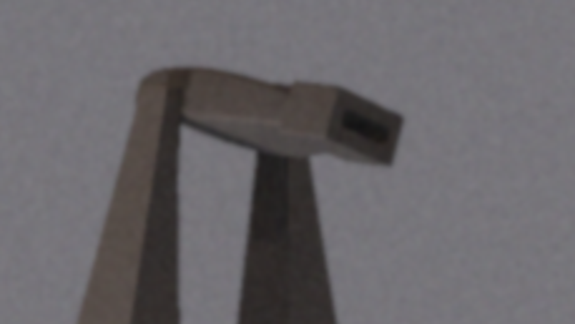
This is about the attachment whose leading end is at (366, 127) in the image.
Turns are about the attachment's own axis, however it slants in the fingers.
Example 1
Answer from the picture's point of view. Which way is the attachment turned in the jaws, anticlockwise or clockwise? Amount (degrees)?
18° clockwise

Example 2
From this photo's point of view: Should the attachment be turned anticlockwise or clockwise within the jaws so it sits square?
Anticlockwise

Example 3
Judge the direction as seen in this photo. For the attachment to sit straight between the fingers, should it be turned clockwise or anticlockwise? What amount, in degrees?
18° anticlockwise
